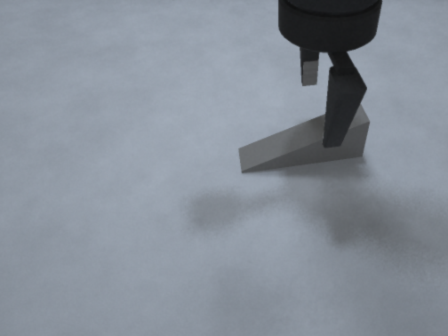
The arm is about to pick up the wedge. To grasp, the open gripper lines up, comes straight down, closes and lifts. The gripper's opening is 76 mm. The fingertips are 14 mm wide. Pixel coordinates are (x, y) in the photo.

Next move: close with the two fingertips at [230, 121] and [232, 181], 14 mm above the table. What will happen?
The fingers miss it, and close on air.
